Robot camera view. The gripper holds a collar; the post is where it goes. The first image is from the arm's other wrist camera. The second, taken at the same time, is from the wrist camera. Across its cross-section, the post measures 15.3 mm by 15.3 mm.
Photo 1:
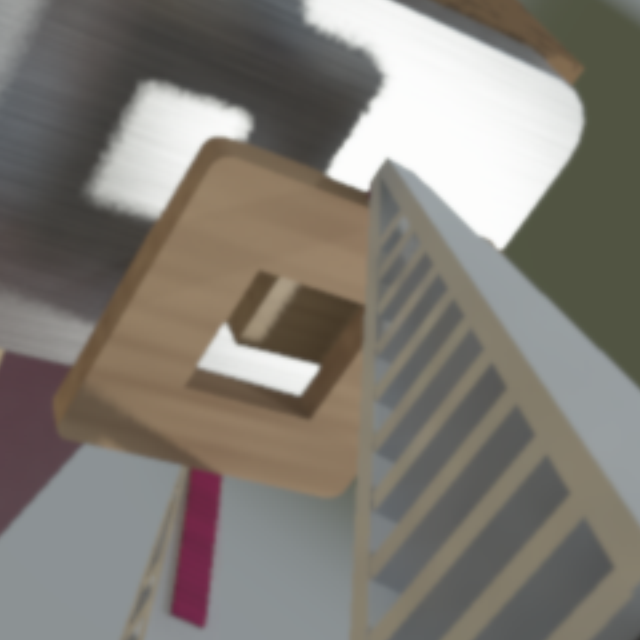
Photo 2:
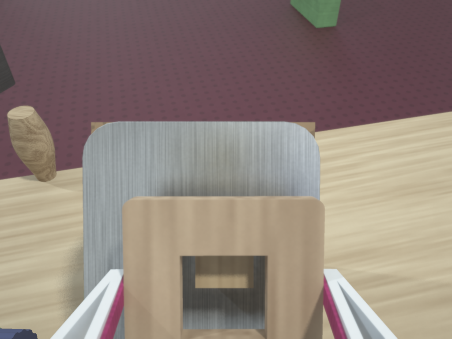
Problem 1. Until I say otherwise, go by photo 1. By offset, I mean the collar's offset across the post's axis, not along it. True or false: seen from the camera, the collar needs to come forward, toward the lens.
False
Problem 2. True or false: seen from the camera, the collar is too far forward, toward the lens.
True
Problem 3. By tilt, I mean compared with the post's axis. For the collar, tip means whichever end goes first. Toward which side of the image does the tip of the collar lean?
Right
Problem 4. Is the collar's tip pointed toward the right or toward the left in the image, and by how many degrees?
Toward the right, 2°
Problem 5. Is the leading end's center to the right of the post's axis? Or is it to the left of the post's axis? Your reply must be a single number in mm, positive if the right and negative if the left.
-4.1
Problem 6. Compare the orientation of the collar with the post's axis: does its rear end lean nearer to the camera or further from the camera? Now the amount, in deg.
2° nearer
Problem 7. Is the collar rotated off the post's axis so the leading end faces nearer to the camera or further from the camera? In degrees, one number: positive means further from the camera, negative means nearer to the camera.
2
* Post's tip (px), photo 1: (305, 317)
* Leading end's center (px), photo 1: (275, 323)
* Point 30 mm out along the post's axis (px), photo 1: (379, 467)
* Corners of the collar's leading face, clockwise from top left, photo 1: (209, 127), (501, 240), (326, 474), (46, 408)
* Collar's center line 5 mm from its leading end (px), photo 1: (285, 346)
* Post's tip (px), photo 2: (224, 259)
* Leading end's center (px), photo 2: (223, 289)
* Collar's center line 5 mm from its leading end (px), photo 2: (223, 297)
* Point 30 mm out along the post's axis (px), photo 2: (224, 300)
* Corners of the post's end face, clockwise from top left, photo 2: (195, 230), (253, 229), (253, 287), (195, 288)
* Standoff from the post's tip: 3.9 mm
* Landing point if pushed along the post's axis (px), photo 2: (223, 284)
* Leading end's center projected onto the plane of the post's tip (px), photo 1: (267, 306)
